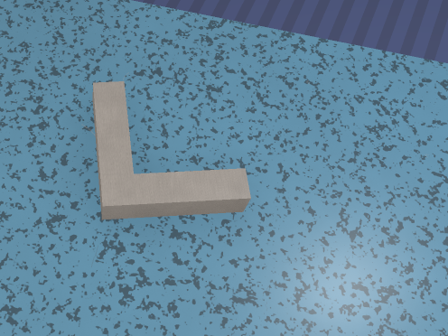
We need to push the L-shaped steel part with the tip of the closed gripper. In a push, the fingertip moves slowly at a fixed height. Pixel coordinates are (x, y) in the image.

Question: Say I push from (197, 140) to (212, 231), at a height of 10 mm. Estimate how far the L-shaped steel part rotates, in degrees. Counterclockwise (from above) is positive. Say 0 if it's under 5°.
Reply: -37
